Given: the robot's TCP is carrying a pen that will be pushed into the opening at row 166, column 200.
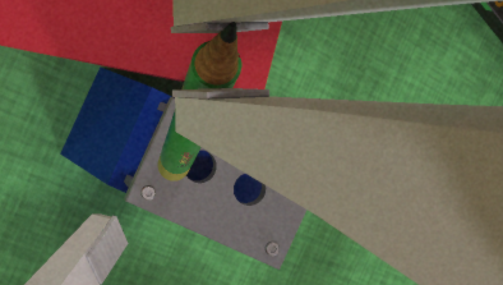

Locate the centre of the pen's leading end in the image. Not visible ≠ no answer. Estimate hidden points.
[173, 165]

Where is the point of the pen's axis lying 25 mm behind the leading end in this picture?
[180, 149]

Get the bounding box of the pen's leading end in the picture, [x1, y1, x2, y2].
[160, 153, 186, 178]

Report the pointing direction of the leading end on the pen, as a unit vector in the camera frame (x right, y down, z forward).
[-0.02, 0.26, 0.97]

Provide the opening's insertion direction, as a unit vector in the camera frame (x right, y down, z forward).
[-0.10, -0.05, 0.99]

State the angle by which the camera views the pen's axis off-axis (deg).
12

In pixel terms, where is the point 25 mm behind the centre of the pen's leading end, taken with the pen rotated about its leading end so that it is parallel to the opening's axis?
[187, 175]

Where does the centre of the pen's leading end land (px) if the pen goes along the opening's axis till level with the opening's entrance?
[171, 164]

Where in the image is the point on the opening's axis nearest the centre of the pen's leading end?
[201, 167]

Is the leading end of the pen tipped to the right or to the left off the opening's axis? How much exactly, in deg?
4° right

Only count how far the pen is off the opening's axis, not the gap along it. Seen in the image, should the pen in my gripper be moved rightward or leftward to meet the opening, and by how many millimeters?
Rightward, 9.3 mm

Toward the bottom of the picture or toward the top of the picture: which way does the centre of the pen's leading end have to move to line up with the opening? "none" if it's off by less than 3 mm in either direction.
none

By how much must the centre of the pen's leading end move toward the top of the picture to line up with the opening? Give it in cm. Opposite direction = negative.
-0.07

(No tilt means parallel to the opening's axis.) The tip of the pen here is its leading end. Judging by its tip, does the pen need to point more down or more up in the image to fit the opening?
up

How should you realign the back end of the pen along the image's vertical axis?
Tilt it down

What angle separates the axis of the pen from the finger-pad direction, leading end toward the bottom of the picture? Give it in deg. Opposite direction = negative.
18
